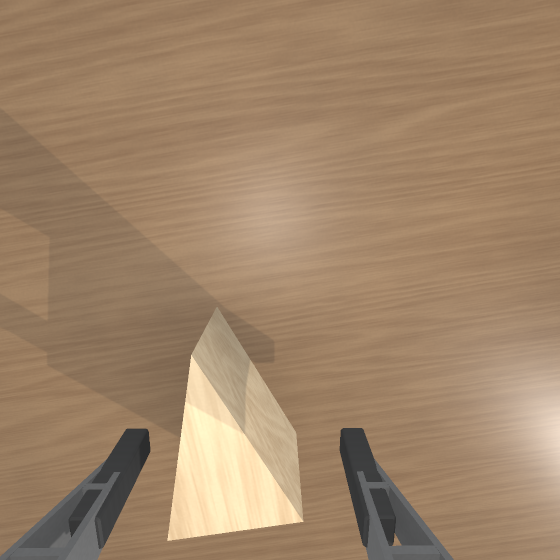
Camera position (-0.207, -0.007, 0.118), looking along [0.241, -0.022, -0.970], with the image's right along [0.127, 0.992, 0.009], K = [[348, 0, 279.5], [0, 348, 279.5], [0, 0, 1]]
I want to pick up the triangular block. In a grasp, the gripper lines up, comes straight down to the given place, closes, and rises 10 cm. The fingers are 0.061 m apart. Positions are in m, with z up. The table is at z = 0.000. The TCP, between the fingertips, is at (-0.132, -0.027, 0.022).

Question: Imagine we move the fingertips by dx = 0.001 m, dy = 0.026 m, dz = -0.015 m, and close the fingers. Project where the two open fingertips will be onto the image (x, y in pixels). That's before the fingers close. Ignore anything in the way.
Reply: (235, 407) and (403, 406)

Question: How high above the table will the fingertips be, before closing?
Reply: 0.007 m

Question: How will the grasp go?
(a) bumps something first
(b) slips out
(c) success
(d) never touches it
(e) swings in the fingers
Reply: a
